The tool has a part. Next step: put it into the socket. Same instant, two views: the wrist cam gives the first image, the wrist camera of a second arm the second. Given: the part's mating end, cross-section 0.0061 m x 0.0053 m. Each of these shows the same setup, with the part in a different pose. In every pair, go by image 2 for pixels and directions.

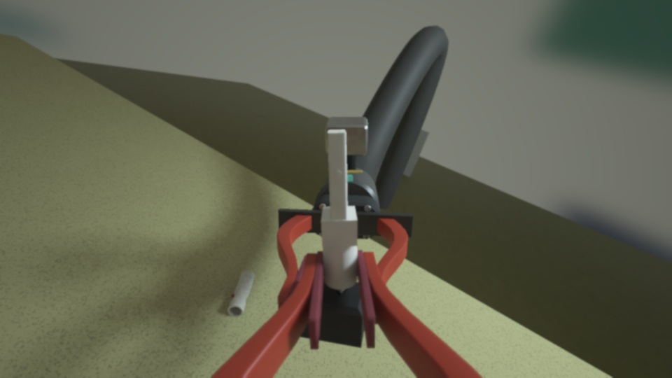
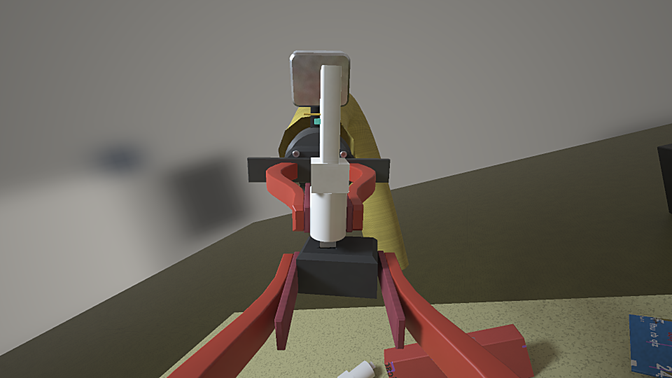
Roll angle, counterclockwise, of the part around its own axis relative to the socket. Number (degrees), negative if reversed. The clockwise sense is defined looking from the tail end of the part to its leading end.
12
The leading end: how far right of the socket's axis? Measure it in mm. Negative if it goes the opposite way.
0.0
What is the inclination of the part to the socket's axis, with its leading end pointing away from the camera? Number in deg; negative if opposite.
0
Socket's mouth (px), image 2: (327, 246)
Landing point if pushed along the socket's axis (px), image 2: (327, 246)
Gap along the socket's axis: 0.2 mm

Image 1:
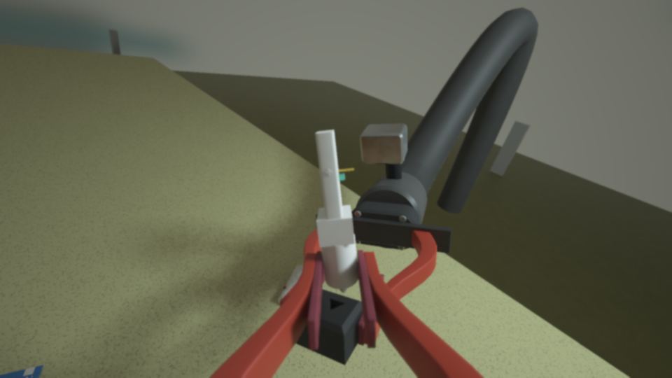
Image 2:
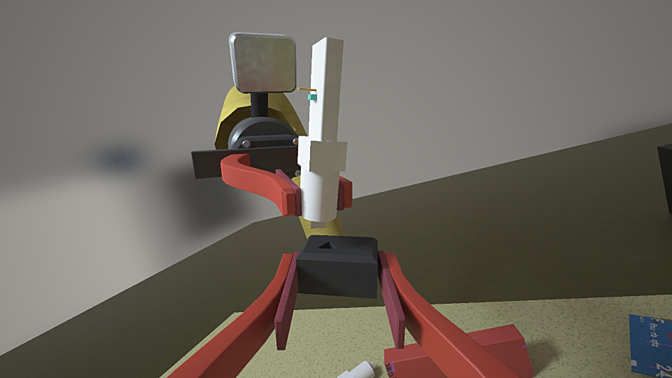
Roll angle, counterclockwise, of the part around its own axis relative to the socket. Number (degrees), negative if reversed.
29
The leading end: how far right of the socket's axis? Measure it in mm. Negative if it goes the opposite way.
-3.9
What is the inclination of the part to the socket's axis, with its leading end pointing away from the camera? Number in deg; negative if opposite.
1
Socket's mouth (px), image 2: (327, 246)
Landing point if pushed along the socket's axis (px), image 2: (317, 246)
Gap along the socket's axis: 8.1 mm

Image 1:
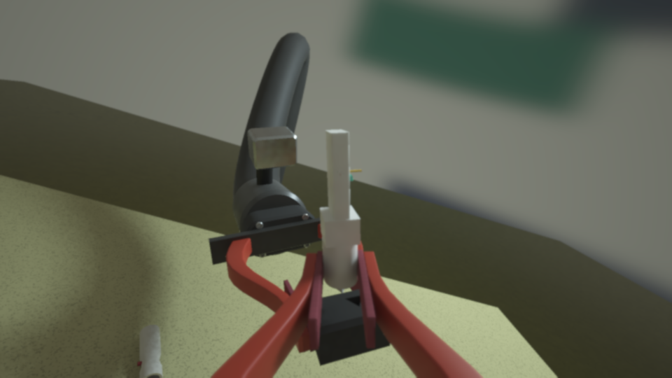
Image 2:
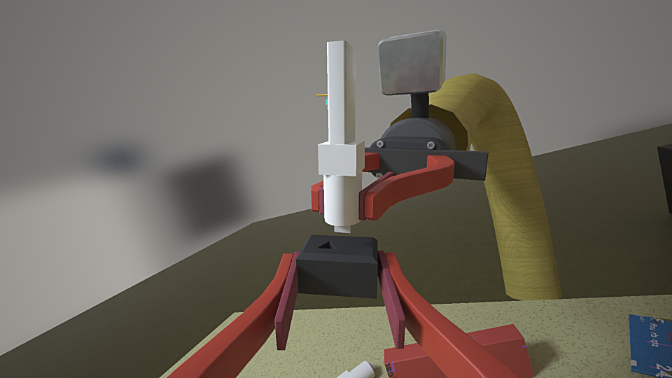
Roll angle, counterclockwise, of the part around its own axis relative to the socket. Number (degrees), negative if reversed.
-8
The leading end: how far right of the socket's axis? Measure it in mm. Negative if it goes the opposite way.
6.1
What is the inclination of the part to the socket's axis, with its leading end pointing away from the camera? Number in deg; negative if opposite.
0
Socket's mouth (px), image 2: (327, 246)
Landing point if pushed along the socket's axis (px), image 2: (343, 247)
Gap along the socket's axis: 6.7 mm

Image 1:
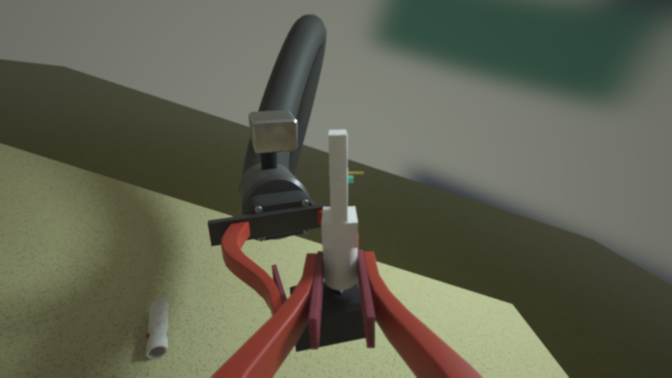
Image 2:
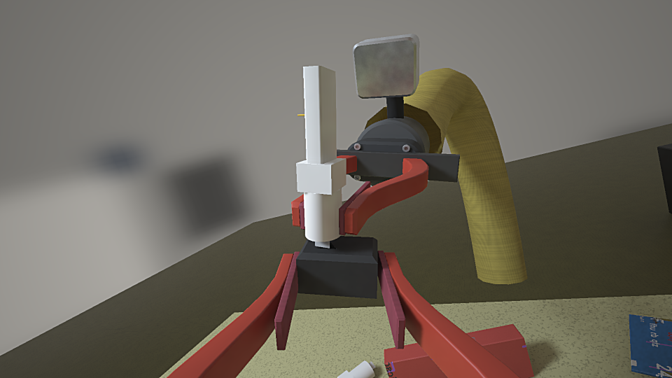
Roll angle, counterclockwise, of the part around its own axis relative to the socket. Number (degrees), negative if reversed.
-13
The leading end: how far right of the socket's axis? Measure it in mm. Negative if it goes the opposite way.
-1.4
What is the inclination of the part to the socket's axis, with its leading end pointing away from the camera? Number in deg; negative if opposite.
0
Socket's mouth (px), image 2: (327, 246)
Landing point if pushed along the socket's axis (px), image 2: (324, 245)
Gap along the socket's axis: 0.2 mm

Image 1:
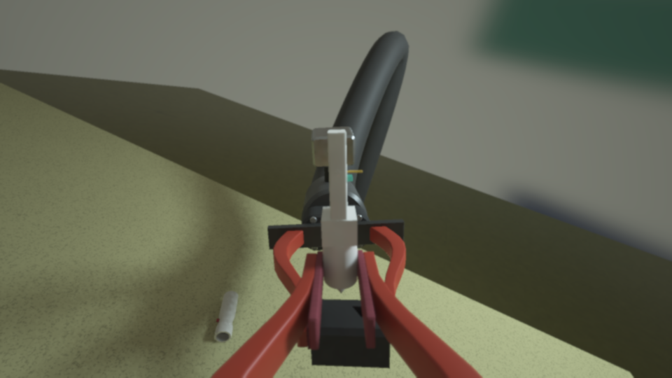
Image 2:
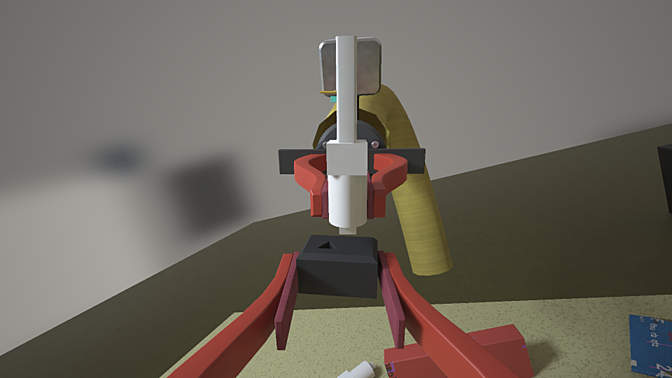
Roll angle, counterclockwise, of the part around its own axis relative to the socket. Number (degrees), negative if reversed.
4
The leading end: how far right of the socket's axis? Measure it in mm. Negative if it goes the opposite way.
7.7
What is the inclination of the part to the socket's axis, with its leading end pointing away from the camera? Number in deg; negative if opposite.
0
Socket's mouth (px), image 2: (327, 246)
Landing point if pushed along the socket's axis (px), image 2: (347, 251)
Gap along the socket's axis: 7.3 mm

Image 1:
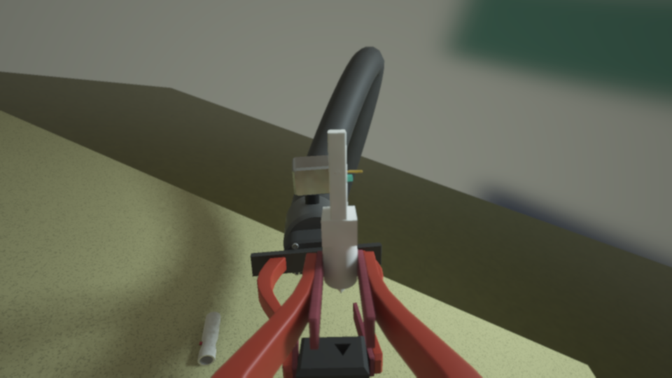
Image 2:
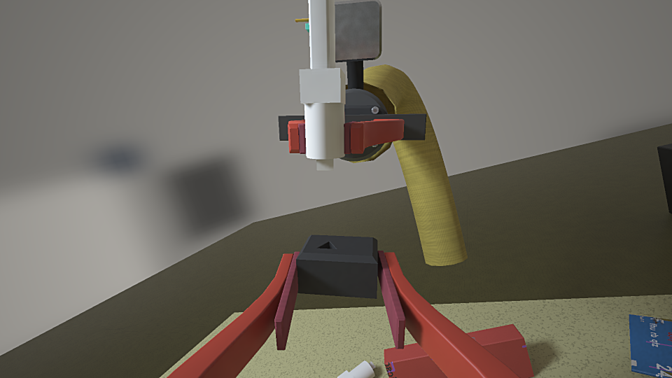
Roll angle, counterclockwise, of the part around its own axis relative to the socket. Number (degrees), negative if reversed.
0
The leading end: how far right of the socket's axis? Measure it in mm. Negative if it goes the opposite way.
0.0
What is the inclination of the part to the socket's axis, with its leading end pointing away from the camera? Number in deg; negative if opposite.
0
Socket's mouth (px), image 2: (327, 246)
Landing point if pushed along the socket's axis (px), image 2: (327, 246)
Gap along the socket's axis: 29.8 mm
